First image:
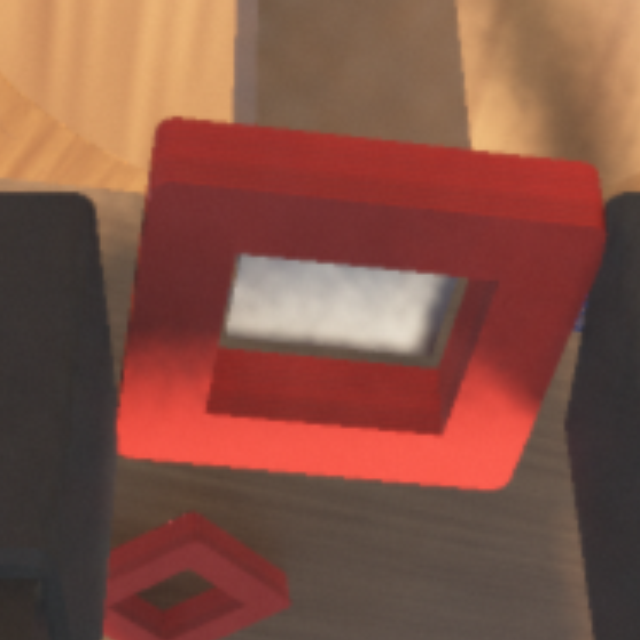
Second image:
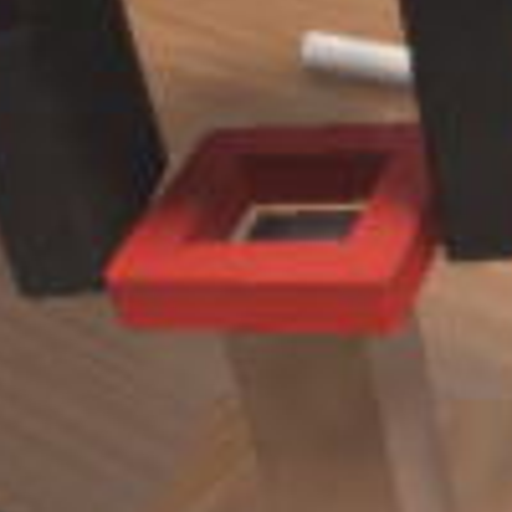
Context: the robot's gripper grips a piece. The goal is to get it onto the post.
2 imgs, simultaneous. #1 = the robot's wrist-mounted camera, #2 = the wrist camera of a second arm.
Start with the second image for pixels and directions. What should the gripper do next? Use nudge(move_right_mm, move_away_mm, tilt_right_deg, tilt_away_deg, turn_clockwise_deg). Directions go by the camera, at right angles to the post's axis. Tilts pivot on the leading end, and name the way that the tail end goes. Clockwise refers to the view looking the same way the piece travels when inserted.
nudge(0.2, 0.0, 0, 0, 0)
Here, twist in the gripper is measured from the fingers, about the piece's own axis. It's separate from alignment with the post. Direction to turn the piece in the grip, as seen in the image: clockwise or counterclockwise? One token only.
counterclockwise
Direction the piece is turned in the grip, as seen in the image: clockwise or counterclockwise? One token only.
clockwise
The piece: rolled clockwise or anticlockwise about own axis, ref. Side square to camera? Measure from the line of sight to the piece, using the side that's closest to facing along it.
clockwise
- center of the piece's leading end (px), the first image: (343, 282)
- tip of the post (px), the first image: (347, 278)
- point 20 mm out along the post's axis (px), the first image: (357, 601)
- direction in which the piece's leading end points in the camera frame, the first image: [0.00, -0.72, 0.70]
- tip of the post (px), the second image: (304, 250)
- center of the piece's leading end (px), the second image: (302, 248)
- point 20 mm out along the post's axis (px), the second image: (248, 13)
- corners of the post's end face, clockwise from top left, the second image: (260, 211), (397, 210), (354, 294), (209, 293)
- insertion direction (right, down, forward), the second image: [0.22, 0.80, 0.56]
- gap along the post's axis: 0 mm
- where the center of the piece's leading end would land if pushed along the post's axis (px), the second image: (302, 251)
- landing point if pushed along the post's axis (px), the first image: (343, 279)
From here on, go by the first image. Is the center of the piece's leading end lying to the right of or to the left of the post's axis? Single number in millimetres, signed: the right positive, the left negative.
0
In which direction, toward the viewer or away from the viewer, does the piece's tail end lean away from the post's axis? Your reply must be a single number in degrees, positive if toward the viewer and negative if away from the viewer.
0
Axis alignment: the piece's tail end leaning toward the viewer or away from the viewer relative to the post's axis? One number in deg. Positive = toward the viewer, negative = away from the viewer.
0
